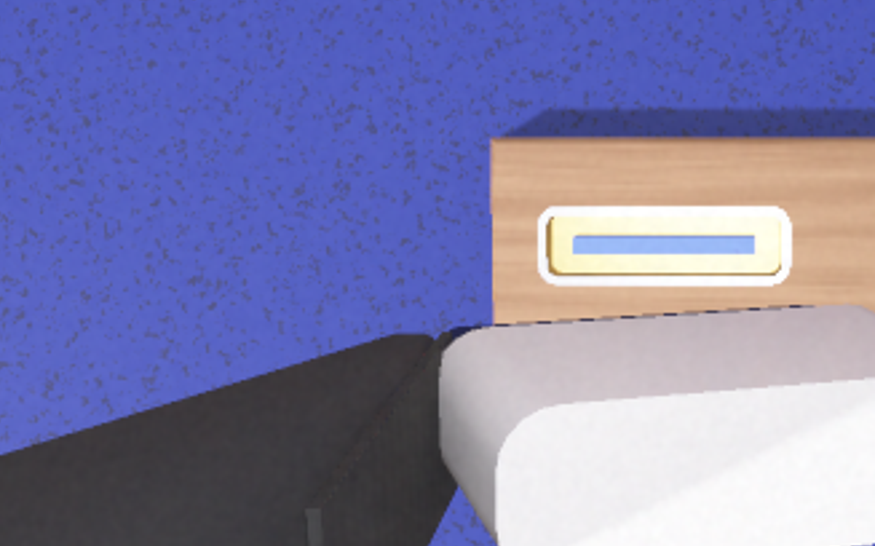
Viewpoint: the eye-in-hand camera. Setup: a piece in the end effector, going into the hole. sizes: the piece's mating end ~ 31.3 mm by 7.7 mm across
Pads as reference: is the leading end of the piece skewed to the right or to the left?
left
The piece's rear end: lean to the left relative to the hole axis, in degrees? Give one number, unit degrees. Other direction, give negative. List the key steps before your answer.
Leading end at (639, 361)
20 mm back along its center line: (731, 437)
If it were straight, that would be at (624, 398)
The difference has a component of 105.7 px to the right
At about 14.87 px/mm, that's 105.7 / 14.87 = 7.1 mm
Its rear end leans asin(7.1 / 20) = 21° that way, so its leading end points to the left
Answer: -21
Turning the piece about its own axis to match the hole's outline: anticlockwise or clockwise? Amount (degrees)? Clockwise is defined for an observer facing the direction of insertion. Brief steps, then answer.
Across its leading end, its midline runs from (638, 408) to (640, 314)
Matched to the hole, that would run from (638, 408) to (640, 314)
So it's rolled about 0°
Answer: 0°
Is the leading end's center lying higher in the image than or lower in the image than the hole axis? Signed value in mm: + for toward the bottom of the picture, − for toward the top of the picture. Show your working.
Leading end at (639, 361), hole at (664, 245)
Gap along the axis ≈ 90.6 mm
Pushed straight in, it lands at (671, 278)
Its miss has a component of 32.8 px toward the bottom of the picture
Scale that way ≈ 7.37 px/mm
Offset = 32.8 / 7.37 = 4.5 mm
Answer: 4.5
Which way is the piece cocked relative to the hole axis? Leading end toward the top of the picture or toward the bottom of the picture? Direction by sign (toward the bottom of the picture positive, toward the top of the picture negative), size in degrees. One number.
-8
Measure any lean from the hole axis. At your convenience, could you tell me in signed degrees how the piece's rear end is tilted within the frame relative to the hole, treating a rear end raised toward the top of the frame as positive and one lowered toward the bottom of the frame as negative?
-8°
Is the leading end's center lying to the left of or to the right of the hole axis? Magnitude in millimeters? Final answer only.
1.0 mm right
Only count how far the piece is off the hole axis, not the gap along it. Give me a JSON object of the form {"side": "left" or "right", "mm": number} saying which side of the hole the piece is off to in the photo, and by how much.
{"side": "right", "mm": 1.0}
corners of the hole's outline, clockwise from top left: (546, 215), (781, 215), (781, 276), (546, 276)
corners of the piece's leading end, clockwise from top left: (441, 327), (821, 302), (817, 392), (443, 424)
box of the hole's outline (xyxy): [546, 215, 781, 276]
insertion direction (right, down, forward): [0.00, -0.11, 0.99]
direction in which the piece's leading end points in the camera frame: [-0.36, -0.24, 0.90]
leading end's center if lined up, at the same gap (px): (626, 305)
